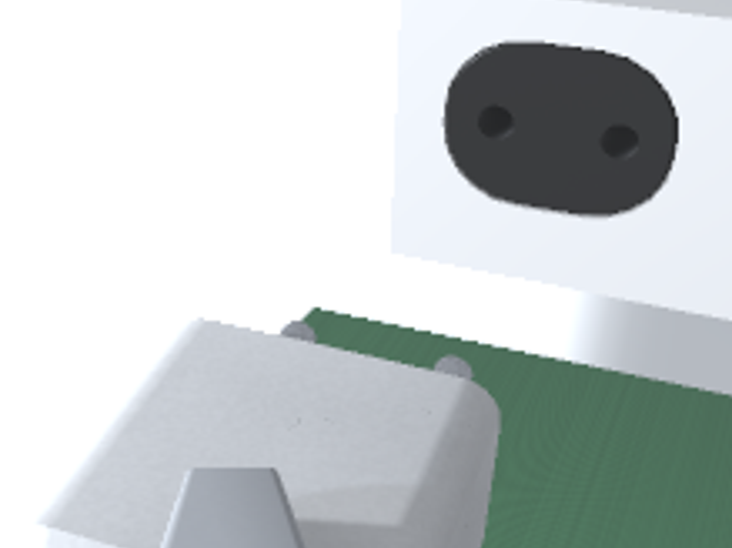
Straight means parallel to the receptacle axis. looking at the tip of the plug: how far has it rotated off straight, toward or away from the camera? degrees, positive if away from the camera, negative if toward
+2°
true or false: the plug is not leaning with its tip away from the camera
false
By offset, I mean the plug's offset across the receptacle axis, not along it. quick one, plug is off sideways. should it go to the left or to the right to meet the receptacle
to the right
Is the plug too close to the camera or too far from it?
Too close
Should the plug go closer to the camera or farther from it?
Farther
